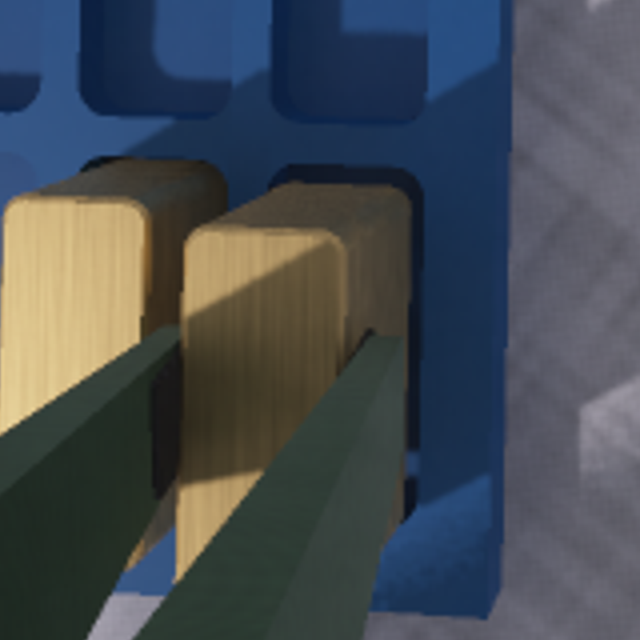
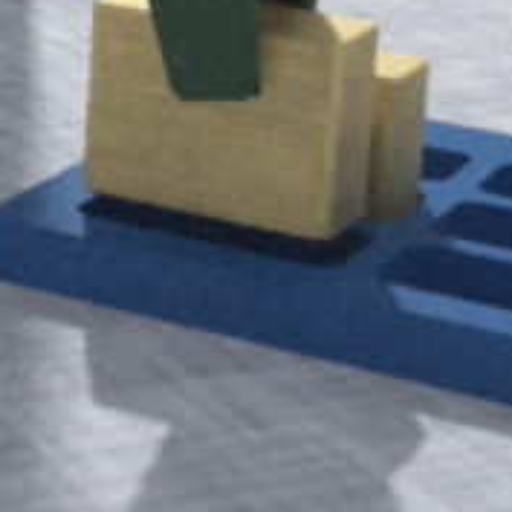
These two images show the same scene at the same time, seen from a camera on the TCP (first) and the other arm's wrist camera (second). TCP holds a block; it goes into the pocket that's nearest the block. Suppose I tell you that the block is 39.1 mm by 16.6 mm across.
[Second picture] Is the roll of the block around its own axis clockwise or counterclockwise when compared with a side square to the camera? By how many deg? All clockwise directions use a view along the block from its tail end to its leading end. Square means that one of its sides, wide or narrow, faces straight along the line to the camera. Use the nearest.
22.3° clockwise

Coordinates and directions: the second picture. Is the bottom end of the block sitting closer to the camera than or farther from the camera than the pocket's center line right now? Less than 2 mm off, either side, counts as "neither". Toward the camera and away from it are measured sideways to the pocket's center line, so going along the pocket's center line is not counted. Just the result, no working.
neither
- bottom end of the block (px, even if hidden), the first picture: x=338, y=355
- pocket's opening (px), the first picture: x=341, y=344
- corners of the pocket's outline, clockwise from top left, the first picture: x=267, y=162, x=425, y=168, x=417, y=529, x=258, y=519
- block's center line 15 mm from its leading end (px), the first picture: x=299, y=391
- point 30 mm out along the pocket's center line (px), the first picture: x=258, y=419
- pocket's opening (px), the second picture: x=224, y=222
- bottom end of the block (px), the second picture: x=221, y=201
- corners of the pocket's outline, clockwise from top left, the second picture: x=68, y=211, x=125, y=178, x=381, y=233, x=335, y=271
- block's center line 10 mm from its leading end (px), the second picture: x=226, y=135
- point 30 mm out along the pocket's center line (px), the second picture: x=238, y=21
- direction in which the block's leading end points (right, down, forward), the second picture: [-0.06, 0.98, 0.17]
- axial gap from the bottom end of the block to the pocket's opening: 3.1 mm
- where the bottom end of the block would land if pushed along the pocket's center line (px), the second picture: x=220, y=222
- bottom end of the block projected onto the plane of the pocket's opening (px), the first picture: x=345, y=348

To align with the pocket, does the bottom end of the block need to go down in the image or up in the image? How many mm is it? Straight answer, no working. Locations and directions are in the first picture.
0.5 mm up

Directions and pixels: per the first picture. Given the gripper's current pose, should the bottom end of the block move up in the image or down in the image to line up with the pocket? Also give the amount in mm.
0.5 mm up

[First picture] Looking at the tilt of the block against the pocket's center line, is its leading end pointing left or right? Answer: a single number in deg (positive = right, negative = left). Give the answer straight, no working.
0.0
